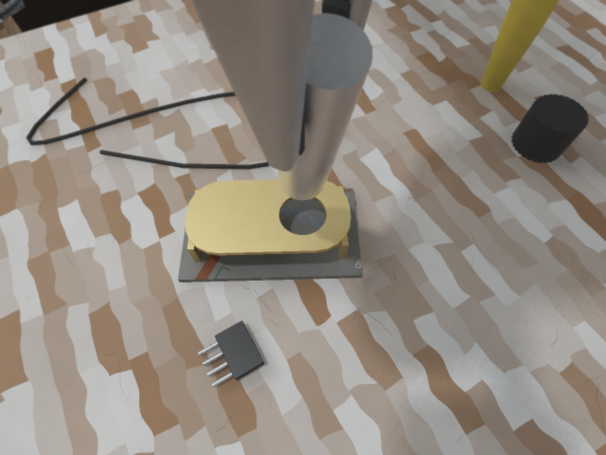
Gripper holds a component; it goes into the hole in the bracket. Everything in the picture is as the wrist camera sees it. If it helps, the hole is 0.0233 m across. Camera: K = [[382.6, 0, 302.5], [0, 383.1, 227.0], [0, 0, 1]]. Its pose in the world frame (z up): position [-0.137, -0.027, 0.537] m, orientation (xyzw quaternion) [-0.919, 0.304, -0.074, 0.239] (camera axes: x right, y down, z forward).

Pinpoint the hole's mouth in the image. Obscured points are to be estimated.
[302, 214]

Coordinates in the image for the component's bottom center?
[302, 177]

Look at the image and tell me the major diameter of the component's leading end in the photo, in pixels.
49 px

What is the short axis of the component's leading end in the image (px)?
45 px

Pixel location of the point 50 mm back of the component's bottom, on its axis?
[318, 101]

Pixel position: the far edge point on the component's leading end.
[302, 154]

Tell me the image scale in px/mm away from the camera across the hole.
1.8

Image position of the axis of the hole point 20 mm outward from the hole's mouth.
[302, 190]

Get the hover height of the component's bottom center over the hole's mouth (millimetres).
43 mm

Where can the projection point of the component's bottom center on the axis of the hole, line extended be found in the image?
[301, 157]

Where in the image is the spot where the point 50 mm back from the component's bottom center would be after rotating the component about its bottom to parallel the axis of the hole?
[300, 63]

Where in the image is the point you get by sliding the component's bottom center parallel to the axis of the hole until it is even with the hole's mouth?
[303, 231]

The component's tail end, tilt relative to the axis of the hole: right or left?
Right

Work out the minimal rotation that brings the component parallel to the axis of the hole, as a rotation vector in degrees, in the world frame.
[-15, 4, 0]

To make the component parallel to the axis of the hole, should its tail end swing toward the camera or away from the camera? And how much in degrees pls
Away, 14°

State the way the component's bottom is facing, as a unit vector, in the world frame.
[0.07, 0.25, -0.97]

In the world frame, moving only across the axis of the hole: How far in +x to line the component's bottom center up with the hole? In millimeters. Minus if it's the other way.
6

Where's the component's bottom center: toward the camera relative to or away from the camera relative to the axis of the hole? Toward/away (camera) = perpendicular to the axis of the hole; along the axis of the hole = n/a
Toward

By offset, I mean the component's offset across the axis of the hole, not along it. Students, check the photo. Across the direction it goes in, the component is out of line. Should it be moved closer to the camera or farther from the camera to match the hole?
Farther
